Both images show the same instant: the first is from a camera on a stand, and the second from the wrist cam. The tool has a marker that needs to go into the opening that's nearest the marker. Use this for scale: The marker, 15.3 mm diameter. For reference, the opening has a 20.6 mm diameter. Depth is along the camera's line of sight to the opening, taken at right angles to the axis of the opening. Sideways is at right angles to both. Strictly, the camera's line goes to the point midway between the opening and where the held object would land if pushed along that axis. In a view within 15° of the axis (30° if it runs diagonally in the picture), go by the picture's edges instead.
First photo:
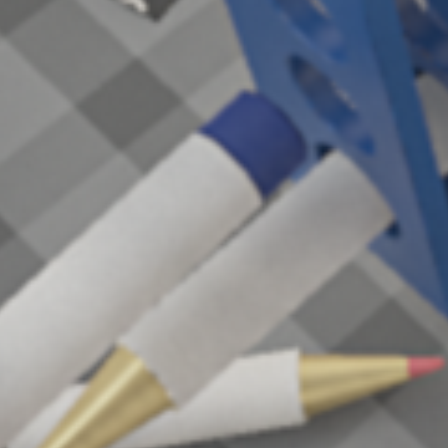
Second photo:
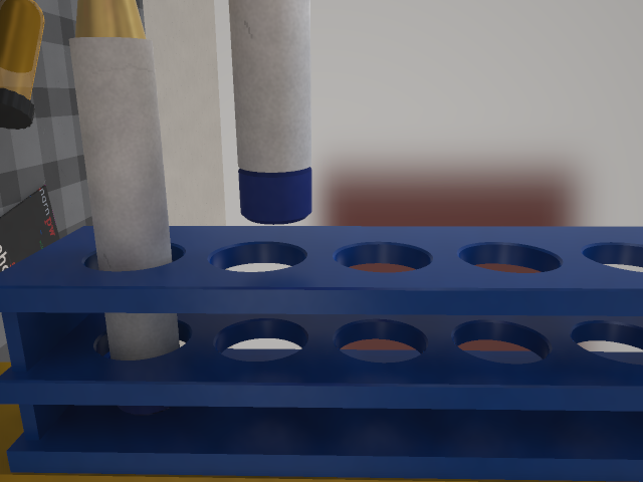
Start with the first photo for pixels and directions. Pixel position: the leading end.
(277, 122)
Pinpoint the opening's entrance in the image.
(330, 105)
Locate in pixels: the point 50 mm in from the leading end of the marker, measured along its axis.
(28, 354)
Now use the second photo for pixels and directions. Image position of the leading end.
(276, 215)
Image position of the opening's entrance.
(257, 255)
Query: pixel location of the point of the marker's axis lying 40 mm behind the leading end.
(270, 13)
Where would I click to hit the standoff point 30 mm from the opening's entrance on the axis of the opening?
(252, 113)
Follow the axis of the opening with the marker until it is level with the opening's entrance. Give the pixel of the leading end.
(277, 253)
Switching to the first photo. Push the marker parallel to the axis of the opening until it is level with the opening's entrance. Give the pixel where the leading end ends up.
(320, 86)
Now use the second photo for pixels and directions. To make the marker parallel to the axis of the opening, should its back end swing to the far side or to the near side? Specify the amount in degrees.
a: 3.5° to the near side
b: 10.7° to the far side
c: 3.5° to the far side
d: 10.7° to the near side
c
